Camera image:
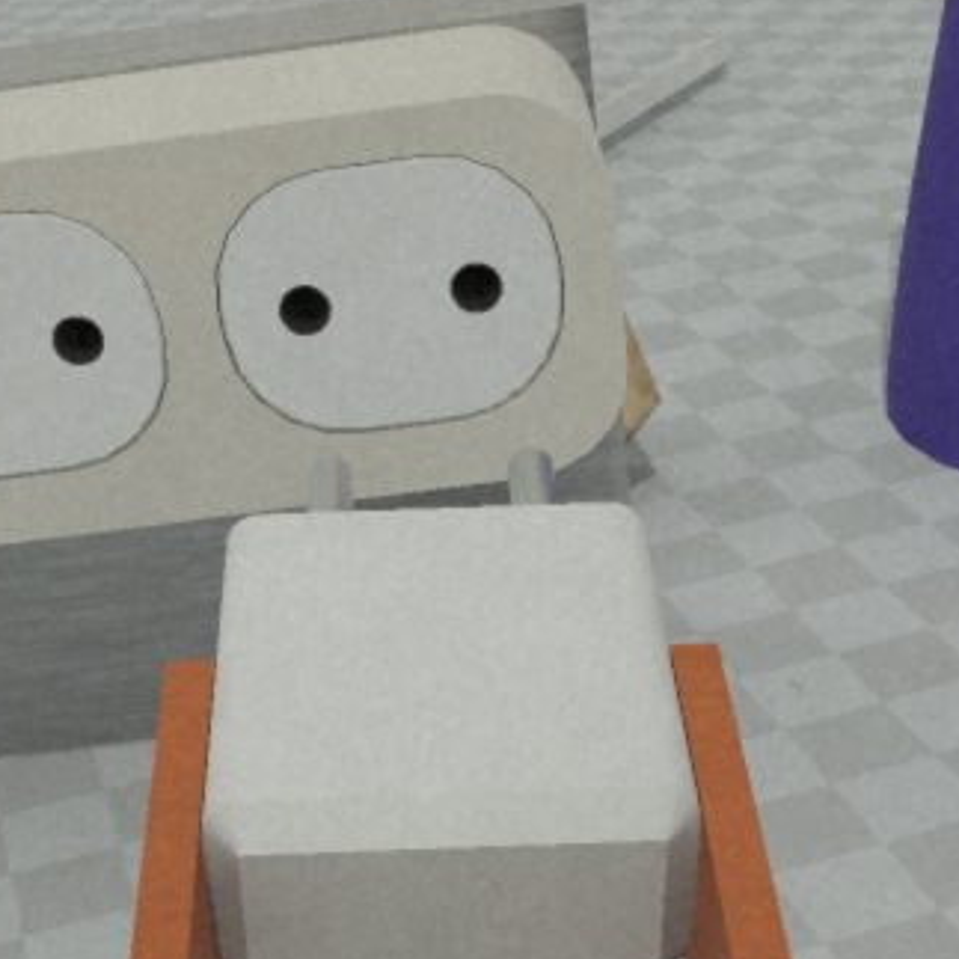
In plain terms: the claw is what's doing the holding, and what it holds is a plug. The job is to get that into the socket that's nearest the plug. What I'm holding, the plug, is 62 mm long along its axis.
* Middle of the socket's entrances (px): (390, 299)
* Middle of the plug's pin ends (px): (430, 468)
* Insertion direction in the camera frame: [-0.02, -0.52, 0.85]
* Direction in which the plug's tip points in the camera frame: [-0.03, -0.62, 0.79]
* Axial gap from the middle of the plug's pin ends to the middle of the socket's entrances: 3.8 cm
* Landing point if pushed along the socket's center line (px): (424, 325)
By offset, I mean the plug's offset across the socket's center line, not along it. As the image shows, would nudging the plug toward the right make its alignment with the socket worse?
Yes
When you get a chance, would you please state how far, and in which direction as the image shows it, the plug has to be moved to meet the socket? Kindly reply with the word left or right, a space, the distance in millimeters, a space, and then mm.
left 4 mm
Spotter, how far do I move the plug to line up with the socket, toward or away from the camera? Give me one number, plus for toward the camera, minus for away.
+3 mm
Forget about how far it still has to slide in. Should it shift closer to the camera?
Yes
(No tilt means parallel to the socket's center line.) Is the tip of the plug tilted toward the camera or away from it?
toward
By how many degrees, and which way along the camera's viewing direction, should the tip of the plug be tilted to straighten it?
7° away from the camera
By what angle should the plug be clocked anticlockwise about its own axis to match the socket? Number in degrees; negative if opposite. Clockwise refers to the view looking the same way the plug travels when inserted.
6
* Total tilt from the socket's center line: 7°
